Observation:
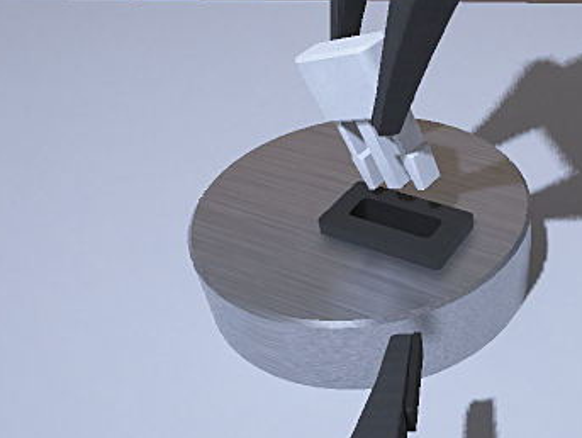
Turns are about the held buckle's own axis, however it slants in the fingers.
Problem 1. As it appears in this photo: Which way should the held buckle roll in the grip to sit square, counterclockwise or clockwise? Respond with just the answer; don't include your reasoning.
Clockwise
